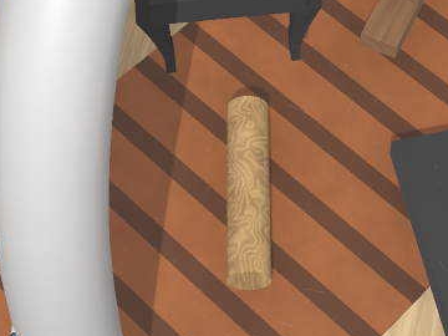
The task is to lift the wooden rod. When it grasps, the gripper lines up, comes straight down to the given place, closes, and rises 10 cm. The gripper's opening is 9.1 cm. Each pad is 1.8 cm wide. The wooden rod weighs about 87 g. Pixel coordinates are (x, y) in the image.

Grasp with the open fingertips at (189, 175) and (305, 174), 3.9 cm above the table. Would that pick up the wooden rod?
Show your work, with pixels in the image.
Way in: clear.
Between the pads: nothing. They close 0.4 cm short of it.
Answer: No.
